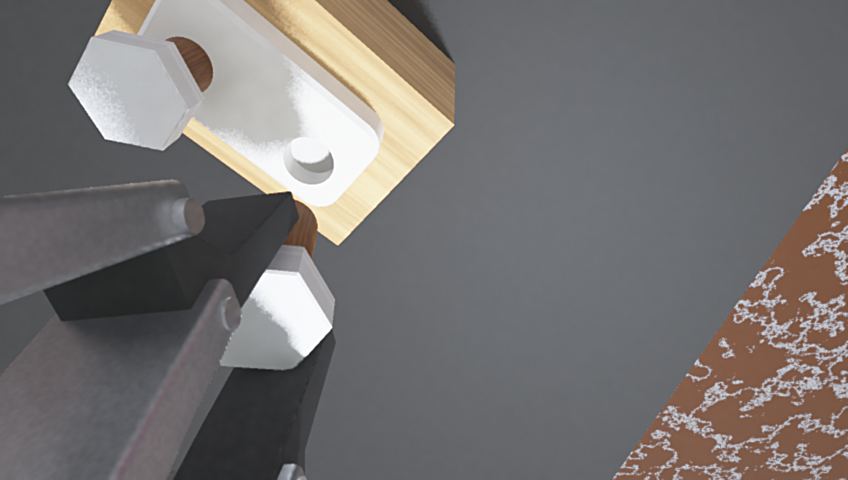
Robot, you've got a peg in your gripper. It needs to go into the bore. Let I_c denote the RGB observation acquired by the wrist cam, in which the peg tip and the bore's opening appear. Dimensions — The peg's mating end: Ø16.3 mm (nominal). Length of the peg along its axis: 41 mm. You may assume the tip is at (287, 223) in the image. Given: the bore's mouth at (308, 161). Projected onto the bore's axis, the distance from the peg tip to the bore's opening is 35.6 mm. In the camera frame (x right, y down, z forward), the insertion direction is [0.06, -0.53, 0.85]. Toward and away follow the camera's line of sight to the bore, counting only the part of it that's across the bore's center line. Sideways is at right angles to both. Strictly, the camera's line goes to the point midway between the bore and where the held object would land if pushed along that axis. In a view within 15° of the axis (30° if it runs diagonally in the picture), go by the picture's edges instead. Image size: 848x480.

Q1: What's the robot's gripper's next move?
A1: Tilt the peg's rear end 6.0° left and 5.3° away from the camera, pivoting on its tip. Move the peg 3.5 mm left. Then guide it straight in.

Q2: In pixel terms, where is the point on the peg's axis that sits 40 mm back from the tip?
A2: (257, 320)

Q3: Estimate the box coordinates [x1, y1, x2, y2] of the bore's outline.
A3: [283, 137, 334, 185]

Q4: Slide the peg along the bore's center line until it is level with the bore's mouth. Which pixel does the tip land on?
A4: (317, 168)

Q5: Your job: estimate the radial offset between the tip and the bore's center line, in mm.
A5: 3.5 mm
